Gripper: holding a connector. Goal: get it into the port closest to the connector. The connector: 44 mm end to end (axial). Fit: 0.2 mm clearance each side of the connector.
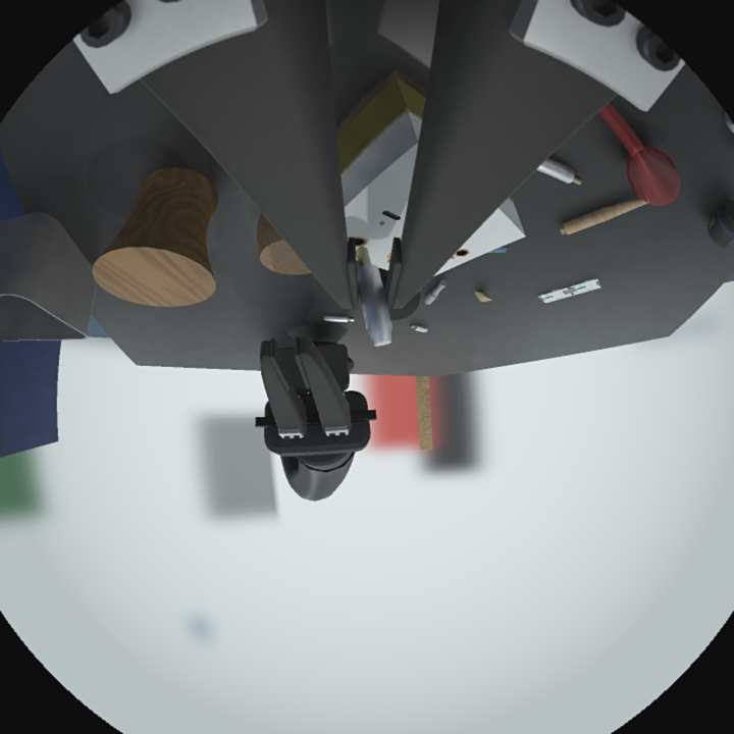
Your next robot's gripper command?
Swing the connector's tail end 8° left, pivoting on its tip. Move the connector 1.5 mm left and 2.7 mm toward the camera. Then slide it straight in.
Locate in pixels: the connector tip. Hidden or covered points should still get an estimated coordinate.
(361, 249)
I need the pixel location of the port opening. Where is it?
(357, 242)
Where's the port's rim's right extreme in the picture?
(364, 241)
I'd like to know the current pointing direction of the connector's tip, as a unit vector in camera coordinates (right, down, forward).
[-0.20, -0.97, 0.13]
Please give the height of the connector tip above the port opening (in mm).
2.2 mm
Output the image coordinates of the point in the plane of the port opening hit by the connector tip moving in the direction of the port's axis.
(361, 245)
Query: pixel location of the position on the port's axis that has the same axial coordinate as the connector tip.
(357, 246)
